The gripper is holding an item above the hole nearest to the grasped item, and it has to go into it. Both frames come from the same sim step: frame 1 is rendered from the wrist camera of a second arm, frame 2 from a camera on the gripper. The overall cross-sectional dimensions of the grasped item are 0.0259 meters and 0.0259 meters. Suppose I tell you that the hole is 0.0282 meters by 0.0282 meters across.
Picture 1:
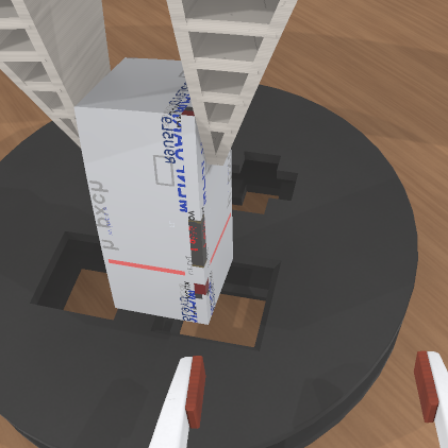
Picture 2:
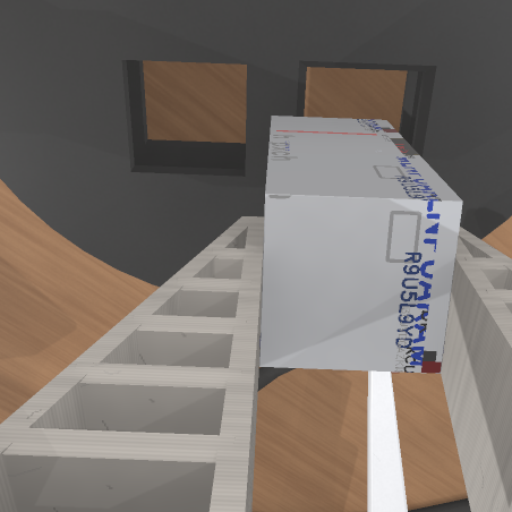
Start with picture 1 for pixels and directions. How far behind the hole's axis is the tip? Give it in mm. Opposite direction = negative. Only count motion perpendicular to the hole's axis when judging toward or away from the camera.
-2
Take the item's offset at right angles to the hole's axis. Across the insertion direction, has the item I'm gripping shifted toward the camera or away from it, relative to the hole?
It has shifted toward the camera.
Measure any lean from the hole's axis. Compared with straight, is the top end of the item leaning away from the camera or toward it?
Away
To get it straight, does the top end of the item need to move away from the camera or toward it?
Toward
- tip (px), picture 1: [175, 282]
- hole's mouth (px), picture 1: [217, 294]
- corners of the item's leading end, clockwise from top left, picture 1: [148, 245], [233, 258], [208, 325], [115, 308]
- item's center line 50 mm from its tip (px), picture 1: [158, 120]
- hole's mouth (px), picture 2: [361, 127]
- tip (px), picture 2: [325, 173]
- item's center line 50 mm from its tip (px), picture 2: [349, 260]
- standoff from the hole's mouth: 13 mm
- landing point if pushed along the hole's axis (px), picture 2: [322, 150]
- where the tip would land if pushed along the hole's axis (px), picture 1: [182, 307]
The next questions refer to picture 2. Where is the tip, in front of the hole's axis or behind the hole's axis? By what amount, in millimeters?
behind, 4 mm
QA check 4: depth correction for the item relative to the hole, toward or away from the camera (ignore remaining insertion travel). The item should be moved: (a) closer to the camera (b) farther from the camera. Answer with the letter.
a
